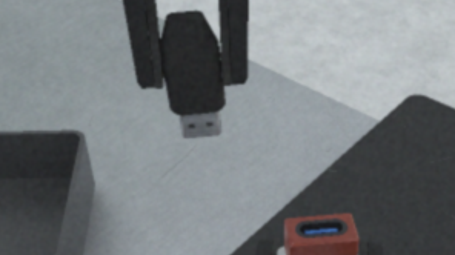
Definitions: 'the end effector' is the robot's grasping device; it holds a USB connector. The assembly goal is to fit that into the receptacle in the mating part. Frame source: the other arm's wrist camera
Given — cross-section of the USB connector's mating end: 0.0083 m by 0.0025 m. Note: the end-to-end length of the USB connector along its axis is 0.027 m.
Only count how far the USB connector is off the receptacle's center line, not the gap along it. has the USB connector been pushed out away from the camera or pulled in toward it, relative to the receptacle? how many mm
pushed out away from the camera, 13.9 mm

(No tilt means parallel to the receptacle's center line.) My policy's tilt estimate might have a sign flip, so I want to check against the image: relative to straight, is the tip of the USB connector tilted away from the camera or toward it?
The tip is tilted away from the camera.

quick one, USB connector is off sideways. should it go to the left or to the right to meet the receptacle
to the right

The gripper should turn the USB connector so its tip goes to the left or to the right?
So the tip goes to the left.
